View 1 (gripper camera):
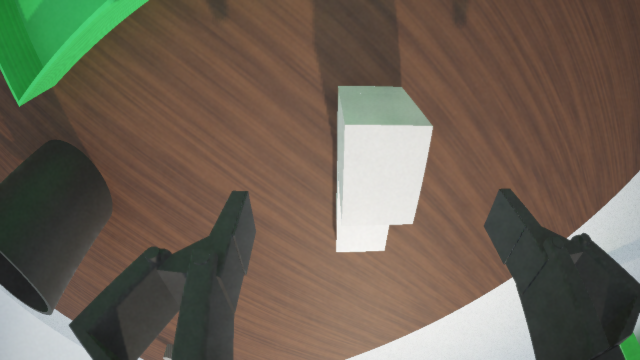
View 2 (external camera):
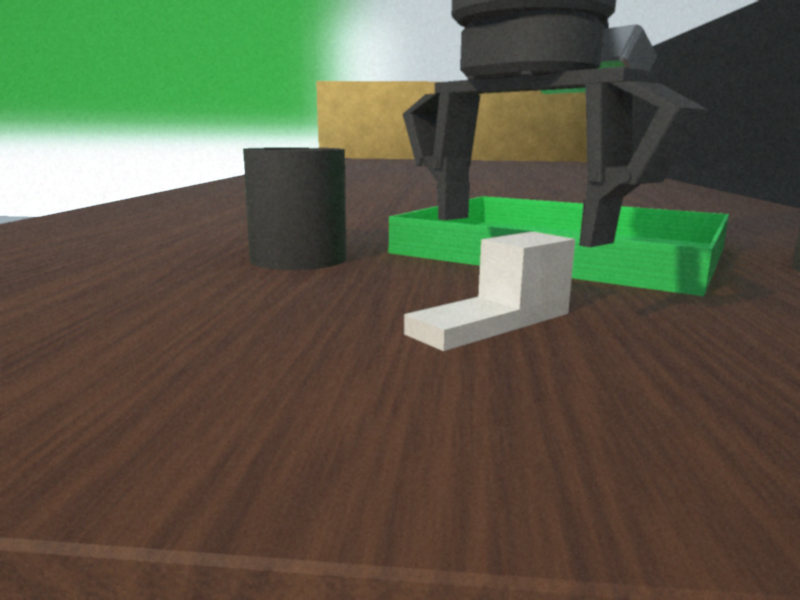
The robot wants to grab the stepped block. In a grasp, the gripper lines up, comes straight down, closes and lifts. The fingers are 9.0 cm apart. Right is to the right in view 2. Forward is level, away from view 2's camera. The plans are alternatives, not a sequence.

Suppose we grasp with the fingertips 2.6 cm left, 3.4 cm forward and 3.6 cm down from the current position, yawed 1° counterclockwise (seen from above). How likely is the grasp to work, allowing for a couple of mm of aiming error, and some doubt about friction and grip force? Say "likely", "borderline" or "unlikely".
unlikely

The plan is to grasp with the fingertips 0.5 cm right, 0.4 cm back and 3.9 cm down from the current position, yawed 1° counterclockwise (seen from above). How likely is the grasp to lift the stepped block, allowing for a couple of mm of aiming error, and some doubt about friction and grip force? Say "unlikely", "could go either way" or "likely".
likely

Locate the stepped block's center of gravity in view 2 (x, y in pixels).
[512, 287]
